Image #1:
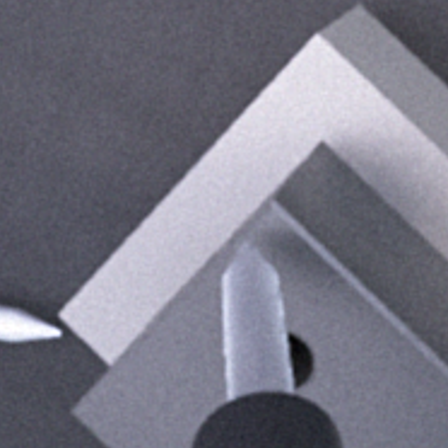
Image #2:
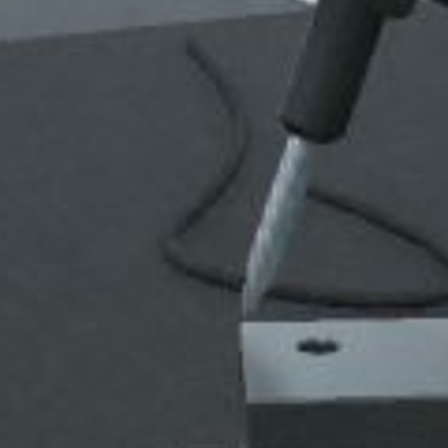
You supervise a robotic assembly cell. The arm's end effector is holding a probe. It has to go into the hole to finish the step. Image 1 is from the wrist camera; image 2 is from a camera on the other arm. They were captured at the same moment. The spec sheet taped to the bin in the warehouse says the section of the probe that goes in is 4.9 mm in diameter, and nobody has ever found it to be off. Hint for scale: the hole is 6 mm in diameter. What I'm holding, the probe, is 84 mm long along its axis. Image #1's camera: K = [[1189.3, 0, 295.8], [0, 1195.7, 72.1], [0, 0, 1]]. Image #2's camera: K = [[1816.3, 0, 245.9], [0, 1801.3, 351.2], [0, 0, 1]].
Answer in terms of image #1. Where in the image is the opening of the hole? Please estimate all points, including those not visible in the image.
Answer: (282, 363)

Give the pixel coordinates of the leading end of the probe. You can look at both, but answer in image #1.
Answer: (246, 244)

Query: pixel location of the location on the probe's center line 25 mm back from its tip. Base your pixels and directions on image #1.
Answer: (261, 402)

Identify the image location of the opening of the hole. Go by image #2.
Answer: (318, 346)

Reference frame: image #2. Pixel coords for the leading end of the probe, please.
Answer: (246, 315)

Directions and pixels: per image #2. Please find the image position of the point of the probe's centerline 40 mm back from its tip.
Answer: (330, 69)

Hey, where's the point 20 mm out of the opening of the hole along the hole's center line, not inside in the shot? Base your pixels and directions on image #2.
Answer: (319, 220)

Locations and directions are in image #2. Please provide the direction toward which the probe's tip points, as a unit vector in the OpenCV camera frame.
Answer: [-0.31, 0.91, 0.29]

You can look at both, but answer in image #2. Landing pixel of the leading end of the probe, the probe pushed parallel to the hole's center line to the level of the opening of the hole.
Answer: (246, 330)

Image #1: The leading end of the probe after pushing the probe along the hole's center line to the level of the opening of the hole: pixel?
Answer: (252, 237)

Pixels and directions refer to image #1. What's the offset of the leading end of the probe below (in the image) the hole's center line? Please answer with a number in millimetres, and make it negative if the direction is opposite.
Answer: -12.4

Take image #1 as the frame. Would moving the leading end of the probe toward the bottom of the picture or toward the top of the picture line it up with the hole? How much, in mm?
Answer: Down, 12.4 mm

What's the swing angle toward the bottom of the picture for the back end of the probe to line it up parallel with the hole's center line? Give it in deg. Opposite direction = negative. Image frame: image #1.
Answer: -10

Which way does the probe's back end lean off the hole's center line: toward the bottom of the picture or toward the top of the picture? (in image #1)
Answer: Down

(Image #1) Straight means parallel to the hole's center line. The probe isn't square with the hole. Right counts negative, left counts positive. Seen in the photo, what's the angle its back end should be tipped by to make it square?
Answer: 16°

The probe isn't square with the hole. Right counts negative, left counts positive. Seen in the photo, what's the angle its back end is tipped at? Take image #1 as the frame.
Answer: -16°

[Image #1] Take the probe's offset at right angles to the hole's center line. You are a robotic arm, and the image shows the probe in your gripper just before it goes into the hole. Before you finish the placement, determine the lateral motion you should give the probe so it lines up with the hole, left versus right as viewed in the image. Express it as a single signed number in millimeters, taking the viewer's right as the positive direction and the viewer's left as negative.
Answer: +2.9 mm
